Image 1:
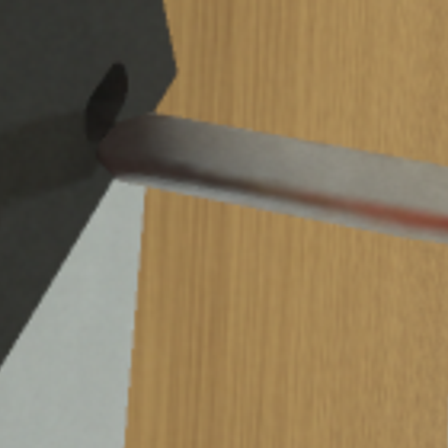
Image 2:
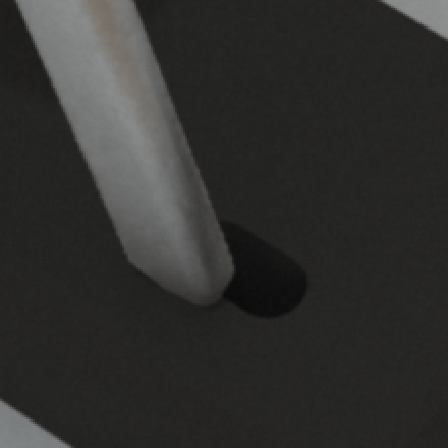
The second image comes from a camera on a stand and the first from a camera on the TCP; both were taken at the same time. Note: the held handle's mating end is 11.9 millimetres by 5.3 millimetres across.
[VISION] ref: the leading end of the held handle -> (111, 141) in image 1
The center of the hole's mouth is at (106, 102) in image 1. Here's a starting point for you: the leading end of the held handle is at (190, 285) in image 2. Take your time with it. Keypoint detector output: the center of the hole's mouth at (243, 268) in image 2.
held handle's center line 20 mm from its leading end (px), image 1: (243, 166)
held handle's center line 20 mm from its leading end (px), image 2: (135, 149)
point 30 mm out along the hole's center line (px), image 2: (205, 79)
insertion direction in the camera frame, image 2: [0.00, 0.47, 0.88]
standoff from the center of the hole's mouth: 0.7 mm
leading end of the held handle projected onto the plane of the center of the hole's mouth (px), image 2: (191, 289)
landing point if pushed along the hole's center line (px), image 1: (106, 140)
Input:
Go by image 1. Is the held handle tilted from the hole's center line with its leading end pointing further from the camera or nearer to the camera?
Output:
further
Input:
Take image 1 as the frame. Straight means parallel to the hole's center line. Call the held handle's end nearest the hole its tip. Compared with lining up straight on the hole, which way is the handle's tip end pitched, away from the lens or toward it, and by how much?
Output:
Away from the lens, 7°
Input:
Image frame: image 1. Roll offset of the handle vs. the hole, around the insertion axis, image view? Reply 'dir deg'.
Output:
ccw 2
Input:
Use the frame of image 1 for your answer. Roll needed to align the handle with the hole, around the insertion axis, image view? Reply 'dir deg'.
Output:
cw 2
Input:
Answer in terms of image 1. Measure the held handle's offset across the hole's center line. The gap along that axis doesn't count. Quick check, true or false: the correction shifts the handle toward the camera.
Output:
True
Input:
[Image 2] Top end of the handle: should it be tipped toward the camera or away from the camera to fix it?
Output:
toward
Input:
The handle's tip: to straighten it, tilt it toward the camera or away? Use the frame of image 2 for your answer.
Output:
Away, by 7°.
